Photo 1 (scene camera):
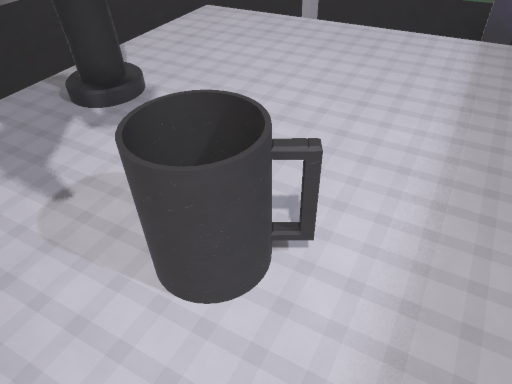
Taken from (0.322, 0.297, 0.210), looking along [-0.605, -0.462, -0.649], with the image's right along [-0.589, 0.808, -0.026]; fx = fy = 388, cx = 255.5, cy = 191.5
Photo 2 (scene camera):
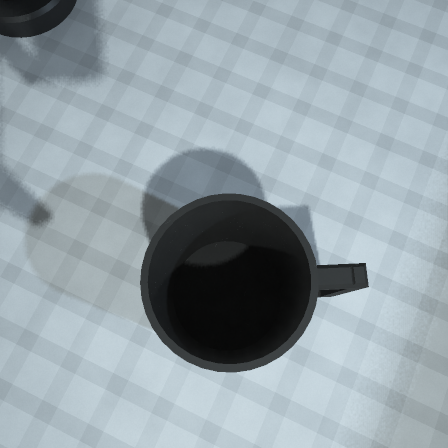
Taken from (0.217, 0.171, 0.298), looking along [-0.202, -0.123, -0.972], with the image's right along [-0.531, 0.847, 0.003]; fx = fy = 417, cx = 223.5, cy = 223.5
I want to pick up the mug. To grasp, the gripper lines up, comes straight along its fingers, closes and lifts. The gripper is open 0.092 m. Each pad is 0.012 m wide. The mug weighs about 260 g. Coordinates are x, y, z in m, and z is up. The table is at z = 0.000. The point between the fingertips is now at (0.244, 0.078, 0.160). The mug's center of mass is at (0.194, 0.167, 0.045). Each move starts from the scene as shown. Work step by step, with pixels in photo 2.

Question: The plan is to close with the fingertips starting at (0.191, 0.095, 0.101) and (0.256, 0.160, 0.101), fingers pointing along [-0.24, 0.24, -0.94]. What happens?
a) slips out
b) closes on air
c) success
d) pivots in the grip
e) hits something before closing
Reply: Open fingertips: (119, 195) and (154, 389)
Their height above the table: 0.101 m
Way in: clear.
The fingers overlap it by 0.003 m from their tips.
They meet a corner or a slope.
That's too steep for friction to hold.
Answer: a

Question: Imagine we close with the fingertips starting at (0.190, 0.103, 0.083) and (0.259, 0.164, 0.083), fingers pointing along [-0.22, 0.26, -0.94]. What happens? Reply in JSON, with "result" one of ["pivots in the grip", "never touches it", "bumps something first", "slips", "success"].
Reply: Open fingertips: (142, 211) and (163, 393)
Their height above the table: 0.083 m
Way in: clear.
The fingers overlap it by 0.019 m from their tips.
They meet a corner or a slope.
That's too steep for friction to hold.
Answer: {"result": "slips"}
